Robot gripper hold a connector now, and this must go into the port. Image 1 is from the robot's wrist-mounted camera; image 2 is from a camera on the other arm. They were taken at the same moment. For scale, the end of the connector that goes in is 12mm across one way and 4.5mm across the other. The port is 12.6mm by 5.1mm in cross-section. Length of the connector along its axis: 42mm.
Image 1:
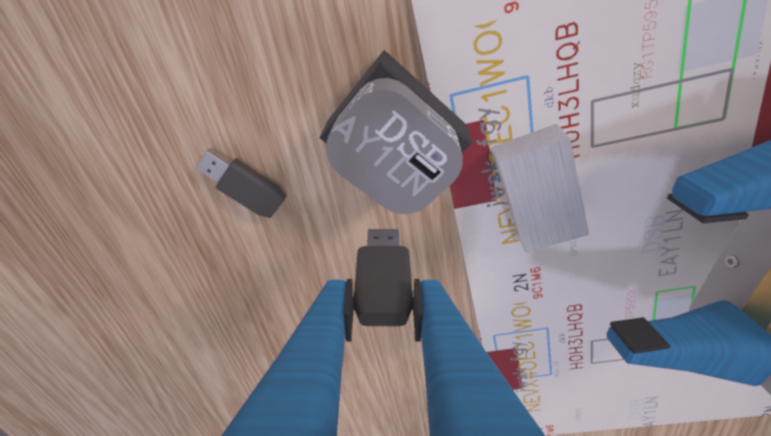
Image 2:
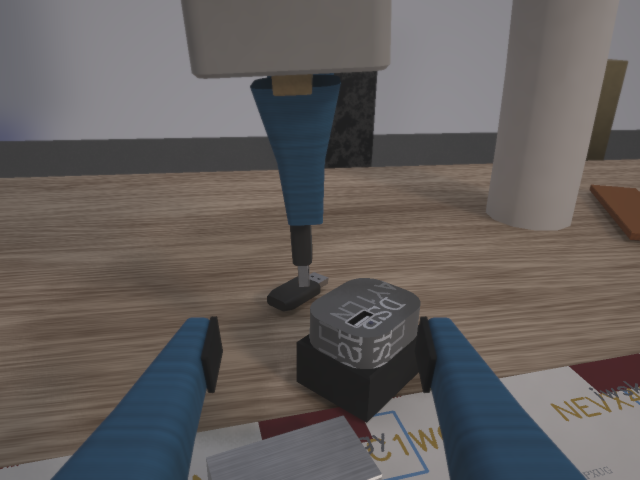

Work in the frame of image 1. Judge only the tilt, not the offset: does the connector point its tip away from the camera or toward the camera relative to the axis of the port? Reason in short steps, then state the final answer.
If it were straight, the connector would be seen about 35° from end-on
It's seen about 38° from end-on
Its tail end leans 38 - 35 = 3° away from the camera, so its tip points toward the camera
=> Toward
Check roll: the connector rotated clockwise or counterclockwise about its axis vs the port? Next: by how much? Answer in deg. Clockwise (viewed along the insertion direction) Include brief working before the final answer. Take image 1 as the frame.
Across its tip, its midline runs from (367, 233) to (398, 233)
Matched to the port, that would run from (371, 225) to (394, 240)
So it's rolled about 40° counterclockwise
=> Counterclockwise, 40°
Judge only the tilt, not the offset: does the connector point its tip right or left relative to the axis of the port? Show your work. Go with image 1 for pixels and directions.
Tip at (383, 233)
30 mm back along its center line: (383, 290)
If it were straight, that would be at (378, 285)
The difference has a component of 4.5 px right
At about 3.05 px/mm, that's 4.5 / 3.05 = 1.5 mm
Its tail end leans asin(1.5 / 30) = 3° that way, so its tip points left
=> Left
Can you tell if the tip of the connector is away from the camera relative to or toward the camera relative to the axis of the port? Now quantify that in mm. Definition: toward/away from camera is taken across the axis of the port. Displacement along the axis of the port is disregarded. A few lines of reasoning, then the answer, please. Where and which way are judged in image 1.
Image 1: tip at (383, 233), port at (424, 166)
Image 2: tip at (304, 280), port at (360, 318)
Let g be the gap along the axis, d the offset away from image 1's camera, and s the offset to the right in image 1
s ≈ -15.4 mm
In image 1 it looks 24.1 mm out along the axis: 0.43 g + 0.9 d + 0.1 s = 24.1
In image 2 it looks 14.9 mm out along the axis: 0.85 g - 0.07 d - 0.53 s = 14.9
Solving: g = 9.9 mm, d = 23.8 mm
=> Away, 23.8 mm
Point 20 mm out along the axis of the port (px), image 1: (426, 192)
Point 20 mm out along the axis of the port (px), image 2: (363, 276)
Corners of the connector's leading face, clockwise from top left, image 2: (299, 273), (309, 273), (309, 287), (298, 287)
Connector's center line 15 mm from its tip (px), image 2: (302, 249)
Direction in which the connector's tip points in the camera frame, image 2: [0.04, 0.89, 0.45]
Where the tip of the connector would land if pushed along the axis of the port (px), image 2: (304, 299)
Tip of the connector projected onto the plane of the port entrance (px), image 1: (384, 219)
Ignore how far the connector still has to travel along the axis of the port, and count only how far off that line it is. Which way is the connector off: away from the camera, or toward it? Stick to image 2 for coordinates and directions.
away
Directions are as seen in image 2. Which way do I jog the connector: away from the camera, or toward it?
toward
